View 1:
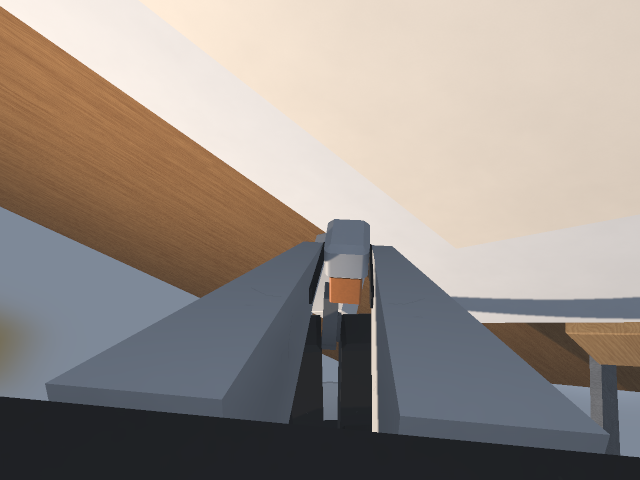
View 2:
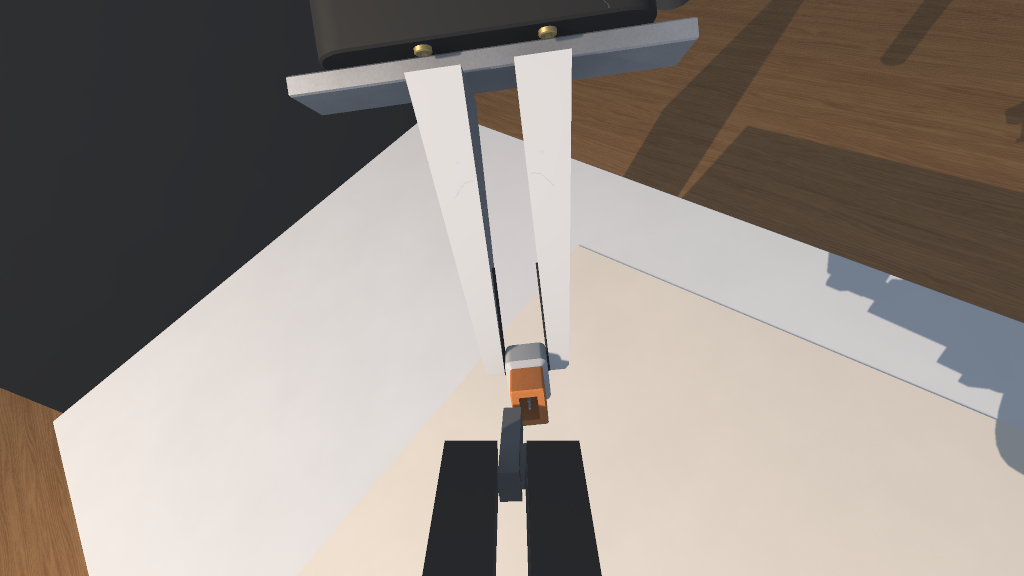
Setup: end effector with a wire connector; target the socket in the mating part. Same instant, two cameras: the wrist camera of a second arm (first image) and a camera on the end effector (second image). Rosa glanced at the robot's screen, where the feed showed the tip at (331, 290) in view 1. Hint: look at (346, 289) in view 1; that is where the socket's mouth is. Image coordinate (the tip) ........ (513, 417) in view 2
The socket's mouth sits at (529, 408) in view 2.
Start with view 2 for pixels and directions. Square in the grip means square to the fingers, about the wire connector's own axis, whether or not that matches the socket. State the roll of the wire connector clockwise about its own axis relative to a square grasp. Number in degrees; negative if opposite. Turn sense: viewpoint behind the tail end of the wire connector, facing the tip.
-5

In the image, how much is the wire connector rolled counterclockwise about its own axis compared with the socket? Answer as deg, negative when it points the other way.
-2

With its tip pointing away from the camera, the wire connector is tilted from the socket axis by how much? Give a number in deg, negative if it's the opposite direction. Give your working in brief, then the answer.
If it were straight, the wire connector would be seen about 41° from end-on
It's seen about 40° from end-on
Its tail end leans 41 - 40 = 1° toward the camera, so its tip points away from the camera
Final answer: 1

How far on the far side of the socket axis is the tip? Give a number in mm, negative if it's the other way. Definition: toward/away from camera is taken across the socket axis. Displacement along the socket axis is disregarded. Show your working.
View 2: tip at (513, 417), socket at (529, 408)
View 1: tip at (331, 290), socket at (346, 289)
Let g be the gap along the axis, d the offset away from view 2's camera, and s the offset to the right in view 2
s ≈ -4.7 mm
In view 2 it looks 2.3 mm out along the axis: 0.64 g + 0.77 d + 0.02 s = 2.3
In view 1 it looks 0.3 mm out along the axis: 0.71 g - 0.71 d - 0.05 s = 0.3
Solving: g = 1.7 mm, d = 1.7 mm
Final answer: 1.7
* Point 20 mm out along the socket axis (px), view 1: (344, 329)
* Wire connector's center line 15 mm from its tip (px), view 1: (330, 320)
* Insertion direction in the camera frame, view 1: [-0.02, -0.79, -0.62]
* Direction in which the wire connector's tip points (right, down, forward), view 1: [0.02, -0.80, -0.60]
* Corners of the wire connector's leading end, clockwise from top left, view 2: (503, 407), (521, 406), (523, 428), (506, 429)
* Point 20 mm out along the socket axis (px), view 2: (532, 461)
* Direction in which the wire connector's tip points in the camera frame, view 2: [0.04, -0.42, 0.91]
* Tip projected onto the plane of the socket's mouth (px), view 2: (513, 413)
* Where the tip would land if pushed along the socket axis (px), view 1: (331, 286)

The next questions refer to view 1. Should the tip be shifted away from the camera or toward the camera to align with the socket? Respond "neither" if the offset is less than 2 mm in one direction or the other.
neither

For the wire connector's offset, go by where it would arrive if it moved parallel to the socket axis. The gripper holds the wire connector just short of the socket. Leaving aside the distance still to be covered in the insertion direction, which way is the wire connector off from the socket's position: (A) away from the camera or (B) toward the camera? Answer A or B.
A
